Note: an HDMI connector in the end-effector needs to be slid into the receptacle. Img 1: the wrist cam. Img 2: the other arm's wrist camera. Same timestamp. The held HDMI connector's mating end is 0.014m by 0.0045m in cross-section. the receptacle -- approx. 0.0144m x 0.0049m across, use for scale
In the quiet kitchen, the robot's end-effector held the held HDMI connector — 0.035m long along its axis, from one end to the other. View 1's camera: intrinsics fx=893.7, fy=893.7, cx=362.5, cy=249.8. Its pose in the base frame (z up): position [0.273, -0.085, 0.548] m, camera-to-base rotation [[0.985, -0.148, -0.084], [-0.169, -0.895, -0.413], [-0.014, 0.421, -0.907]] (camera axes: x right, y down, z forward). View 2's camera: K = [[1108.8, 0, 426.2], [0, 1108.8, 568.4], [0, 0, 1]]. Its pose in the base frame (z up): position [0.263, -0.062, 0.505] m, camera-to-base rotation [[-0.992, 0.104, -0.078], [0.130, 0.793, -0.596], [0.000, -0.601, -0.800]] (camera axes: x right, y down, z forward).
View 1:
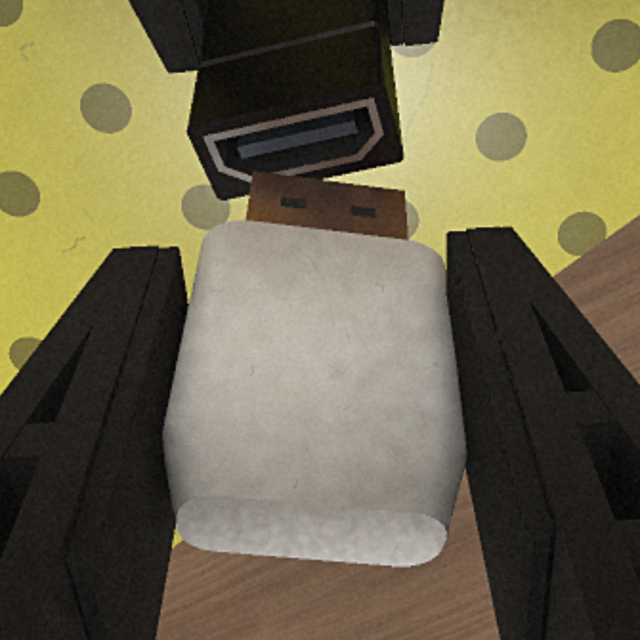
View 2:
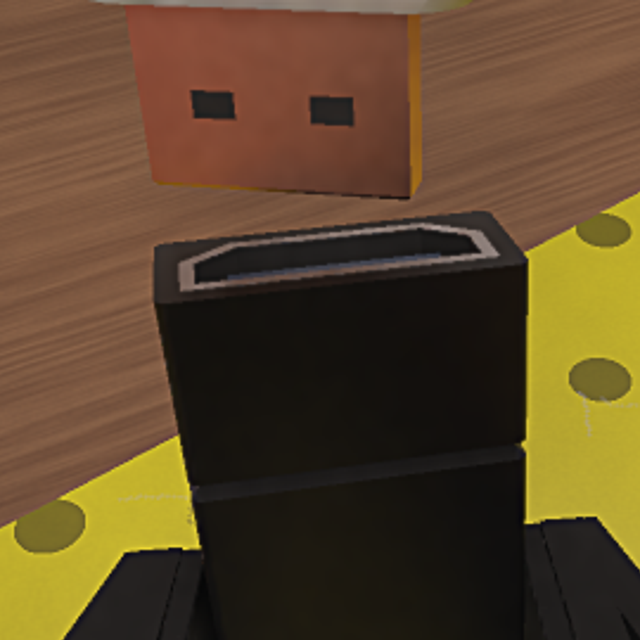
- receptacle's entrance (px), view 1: x=297, y=145
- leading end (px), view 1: x=326, y=198
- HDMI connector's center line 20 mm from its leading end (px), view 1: x=319, y=356
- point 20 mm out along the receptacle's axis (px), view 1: x=293, y=302
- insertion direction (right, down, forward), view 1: [-0.04, -0.68, 0.73]
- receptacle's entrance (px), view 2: x=334, y=253
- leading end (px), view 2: x=292, y=179
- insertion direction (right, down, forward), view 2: [0.04, 0.82, 0.57]
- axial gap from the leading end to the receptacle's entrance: 2.6 mm
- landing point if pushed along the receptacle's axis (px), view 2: x=297, y=227
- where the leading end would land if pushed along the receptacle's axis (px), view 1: x=326, y=181

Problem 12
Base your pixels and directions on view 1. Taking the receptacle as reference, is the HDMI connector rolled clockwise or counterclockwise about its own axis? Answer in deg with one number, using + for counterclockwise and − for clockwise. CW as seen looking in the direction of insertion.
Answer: -23

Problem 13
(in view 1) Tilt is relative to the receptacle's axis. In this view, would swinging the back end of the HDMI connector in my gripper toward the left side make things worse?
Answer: Yes

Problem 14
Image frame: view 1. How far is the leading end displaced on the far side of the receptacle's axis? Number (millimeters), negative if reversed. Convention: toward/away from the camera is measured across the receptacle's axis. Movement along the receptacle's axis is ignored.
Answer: 4.2

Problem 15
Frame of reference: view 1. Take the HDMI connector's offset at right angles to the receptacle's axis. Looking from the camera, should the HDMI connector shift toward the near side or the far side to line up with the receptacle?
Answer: Near side

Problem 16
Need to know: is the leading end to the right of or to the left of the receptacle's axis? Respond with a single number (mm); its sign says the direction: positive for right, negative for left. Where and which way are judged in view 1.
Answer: 2.7

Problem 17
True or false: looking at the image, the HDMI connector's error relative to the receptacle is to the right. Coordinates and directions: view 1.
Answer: True

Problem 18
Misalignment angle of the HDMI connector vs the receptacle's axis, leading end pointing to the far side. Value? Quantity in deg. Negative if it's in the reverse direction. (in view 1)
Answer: 3

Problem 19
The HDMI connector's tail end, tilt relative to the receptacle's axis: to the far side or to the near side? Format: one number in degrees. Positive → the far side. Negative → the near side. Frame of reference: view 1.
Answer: -3

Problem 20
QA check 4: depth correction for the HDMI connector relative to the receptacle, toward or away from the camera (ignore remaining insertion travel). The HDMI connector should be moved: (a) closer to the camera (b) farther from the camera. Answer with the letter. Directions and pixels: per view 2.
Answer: a

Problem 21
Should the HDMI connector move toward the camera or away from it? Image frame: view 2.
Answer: toward
